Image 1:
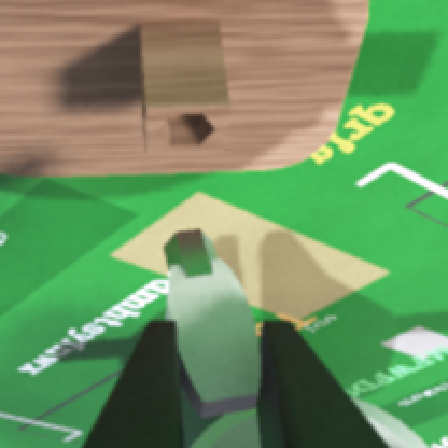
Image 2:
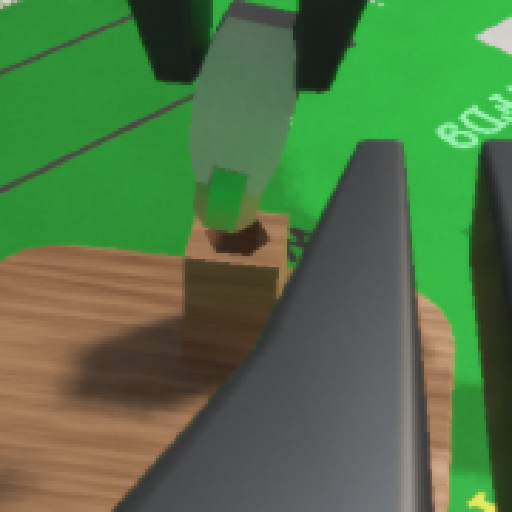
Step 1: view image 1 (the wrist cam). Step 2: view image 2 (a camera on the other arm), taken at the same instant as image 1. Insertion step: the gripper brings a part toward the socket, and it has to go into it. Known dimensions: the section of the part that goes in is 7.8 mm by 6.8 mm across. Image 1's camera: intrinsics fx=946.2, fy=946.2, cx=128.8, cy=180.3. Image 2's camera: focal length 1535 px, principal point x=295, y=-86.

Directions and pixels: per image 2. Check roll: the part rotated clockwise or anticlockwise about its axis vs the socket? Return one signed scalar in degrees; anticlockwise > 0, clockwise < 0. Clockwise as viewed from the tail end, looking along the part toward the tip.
0

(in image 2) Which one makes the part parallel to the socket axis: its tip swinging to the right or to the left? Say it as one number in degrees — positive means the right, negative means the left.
+8

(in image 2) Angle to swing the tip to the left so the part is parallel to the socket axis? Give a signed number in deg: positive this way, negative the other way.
-8

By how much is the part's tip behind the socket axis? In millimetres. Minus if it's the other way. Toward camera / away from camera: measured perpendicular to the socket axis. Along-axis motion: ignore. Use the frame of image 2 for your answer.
-12.2

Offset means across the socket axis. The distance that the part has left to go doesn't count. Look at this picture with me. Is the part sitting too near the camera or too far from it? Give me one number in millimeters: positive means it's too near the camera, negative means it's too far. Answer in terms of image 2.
+12.2 mm

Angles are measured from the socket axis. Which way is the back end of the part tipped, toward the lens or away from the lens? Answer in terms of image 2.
Away from the lens

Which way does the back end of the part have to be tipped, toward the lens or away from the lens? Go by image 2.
Toward the lens
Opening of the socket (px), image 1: x=186, y=130
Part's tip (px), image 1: x=187, y=241
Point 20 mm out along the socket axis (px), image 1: x=196, y=243
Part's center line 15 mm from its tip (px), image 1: x=208, y=325
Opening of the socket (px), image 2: x=237, y=235
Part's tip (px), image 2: x=223, y=216
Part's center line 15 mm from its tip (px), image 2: x=244, y=109
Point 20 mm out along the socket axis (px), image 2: x=241, y=108
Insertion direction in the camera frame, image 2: [-0.04, 0.90, 0.43]
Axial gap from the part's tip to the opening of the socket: 12.3 mm
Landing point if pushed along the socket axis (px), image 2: x=221, y=296
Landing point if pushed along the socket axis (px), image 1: x=181, y=176

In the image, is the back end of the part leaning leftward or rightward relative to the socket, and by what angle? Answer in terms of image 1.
Rightward, 8°

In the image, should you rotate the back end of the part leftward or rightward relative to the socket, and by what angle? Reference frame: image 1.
Leftward, 8°

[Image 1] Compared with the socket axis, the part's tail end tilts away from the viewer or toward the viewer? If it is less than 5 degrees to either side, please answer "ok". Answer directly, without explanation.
ok
